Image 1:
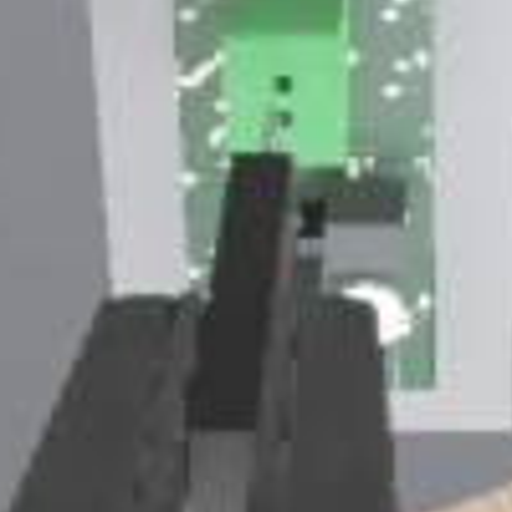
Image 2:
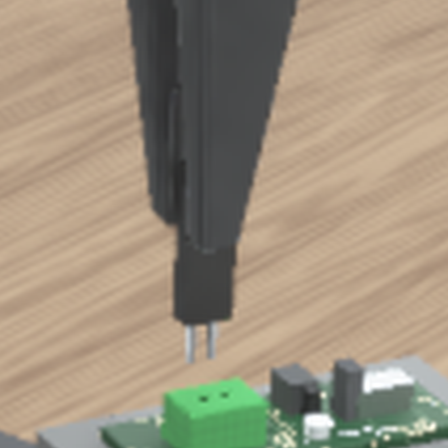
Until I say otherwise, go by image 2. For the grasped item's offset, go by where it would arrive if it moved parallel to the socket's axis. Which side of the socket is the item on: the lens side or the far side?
the lens side

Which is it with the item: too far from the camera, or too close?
Too close to the camera, 1.3 mm.

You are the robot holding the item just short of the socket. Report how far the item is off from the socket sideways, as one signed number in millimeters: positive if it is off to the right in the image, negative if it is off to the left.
-2.5 mm

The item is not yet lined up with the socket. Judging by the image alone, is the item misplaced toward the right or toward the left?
Toward the left

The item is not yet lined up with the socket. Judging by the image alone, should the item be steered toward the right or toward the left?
Toward the right
